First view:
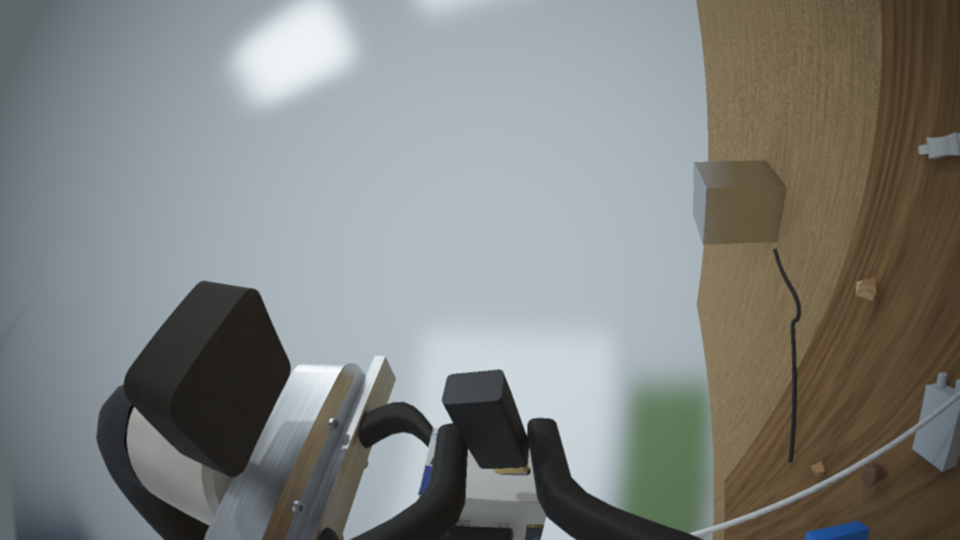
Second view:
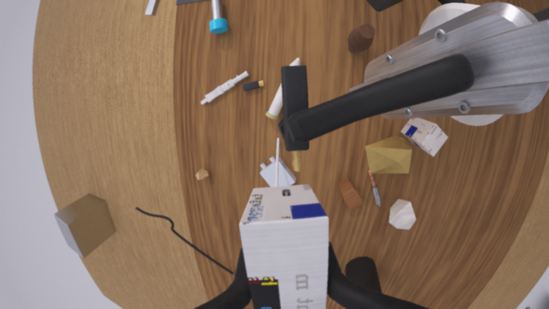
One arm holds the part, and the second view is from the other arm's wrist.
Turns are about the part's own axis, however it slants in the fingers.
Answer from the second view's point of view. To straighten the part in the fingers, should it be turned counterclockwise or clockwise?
counterclockwise

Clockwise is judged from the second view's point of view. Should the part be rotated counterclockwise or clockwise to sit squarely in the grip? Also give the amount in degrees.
counterclockwise, 7 deg

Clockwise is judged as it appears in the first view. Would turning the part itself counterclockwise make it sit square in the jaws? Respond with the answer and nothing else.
yes

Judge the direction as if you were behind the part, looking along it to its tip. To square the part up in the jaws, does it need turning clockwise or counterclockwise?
counterclockwise
